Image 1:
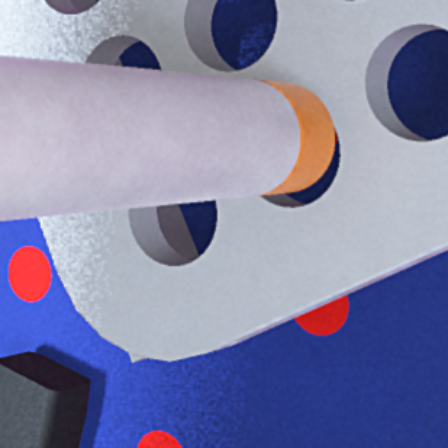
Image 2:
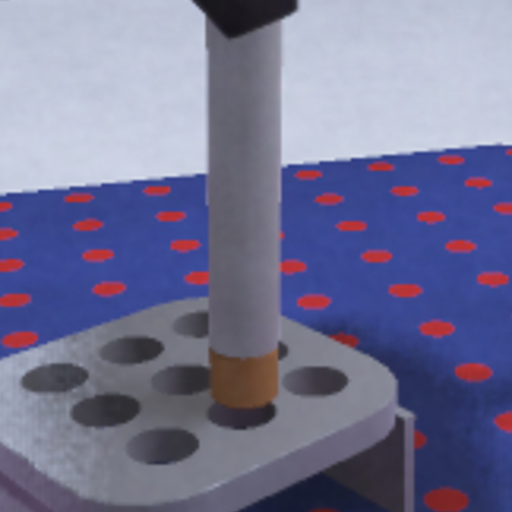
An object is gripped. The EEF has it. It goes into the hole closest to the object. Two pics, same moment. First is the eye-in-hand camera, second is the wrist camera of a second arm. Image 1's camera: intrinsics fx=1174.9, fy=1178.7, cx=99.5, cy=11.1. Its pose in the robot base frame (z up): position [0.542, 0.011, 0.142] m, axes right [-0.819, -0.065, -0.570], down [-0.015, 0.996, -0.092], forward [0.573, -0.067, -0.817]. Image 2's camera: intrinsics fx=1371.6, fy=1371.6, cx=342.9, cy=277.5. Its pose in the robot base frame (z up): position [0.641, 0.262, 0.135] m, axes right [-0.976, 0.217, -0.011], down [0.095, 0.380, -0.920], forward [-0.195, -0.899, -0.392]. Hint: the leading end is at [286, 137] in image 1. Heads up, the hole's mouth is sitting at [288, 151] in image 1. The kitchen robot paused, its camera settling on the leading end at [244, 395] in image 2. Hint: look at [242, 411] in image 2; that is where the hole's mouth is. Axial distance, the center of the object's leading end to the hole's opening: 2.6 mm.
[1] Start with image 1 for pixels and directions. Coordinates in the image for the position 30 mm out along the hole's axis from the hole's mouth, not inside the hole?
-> [168, 153]

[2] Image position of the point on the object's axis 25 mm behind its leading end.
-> [195, 137]

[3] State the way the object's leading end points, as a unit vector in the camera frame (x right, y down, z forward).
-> [0.54, 0.09, 0.84]

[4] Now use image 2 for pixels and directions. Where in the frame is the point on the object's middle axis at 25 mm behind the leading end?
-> [244, 282]

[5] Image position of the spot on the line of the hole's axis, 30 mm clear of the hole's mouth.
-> [235, 276]

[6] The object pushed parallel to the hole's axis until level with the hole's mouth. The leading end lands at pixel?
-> [244, 407]

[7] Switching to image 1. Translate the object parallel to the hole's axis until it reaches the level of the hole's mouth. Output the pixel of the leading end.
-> [295, 137]

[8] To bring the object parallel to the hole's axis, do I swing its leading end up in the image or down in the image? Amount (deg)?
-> 0 degrees

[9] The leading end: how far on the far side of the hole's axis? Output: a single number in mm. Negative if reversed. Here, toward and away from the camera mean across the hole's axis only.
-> -1.0

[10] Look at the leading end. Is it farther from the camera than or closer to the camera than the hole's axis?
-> Closer

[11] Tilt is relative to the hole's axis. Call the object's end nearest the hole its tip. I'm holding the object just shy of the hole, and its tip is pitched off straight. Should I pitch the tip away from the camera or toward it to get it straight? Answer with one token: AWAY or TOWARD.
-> TOWARD

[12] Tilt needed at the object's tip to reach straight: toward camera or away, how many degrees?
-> Toward, 2°
